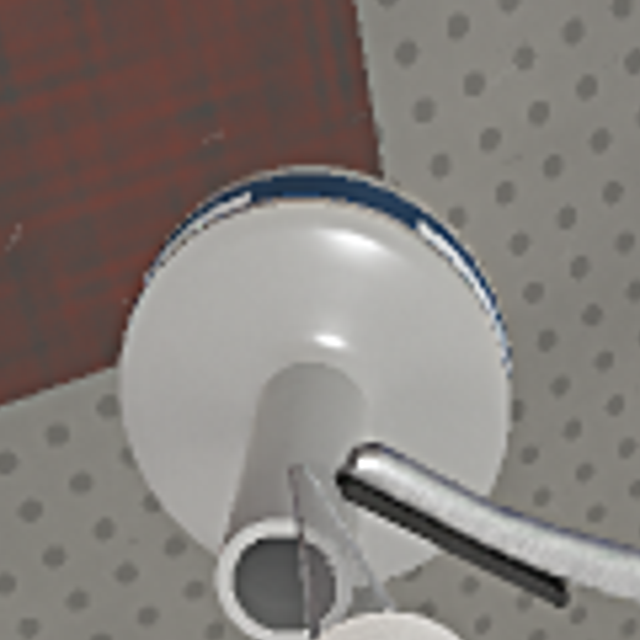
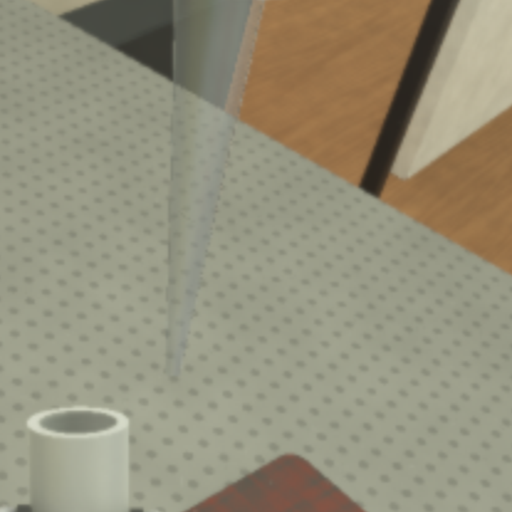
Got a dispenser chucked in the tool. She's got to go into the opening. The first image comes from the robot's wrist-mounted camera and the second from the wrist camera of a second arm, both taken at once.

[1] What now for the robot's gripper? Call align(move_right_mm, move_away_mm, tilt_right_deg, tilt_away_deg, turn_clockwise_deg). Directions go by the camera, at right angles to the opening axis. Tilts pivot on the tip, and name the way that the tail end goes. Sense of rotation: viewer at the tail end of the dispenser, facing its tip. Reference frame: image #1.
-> align(0.5, 15.4, -12, 1, 0)
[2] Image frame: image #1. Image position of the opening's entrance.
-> x=284, y=584
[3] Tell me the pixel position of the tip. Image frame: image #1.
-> x=299, y=473
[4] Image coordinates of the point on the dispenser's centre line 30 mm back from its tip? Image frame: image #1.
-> x=343, y=594
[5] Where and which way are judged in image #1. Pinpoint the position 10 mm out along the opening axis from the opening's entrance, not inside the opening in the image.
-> x=277, y=621
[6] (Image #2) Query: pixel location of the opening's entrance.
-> x=78, y=421
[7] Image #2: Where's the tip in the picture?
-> x=172, y=373
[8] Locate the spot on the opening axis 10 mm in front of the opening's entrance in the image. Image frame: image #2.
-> x=76, y=355
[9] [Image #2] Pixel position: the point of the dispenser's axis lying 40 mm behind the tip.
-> x=207, y=92
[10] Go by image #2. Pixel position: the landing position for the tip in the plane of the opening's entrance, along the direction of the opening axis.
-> x=171, y=410
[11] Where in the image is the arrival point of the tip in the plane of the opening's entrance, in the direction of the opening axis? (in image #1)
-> x=303, y=453
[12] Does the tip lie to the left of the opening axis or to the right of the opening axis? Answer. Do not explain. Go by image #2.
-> right
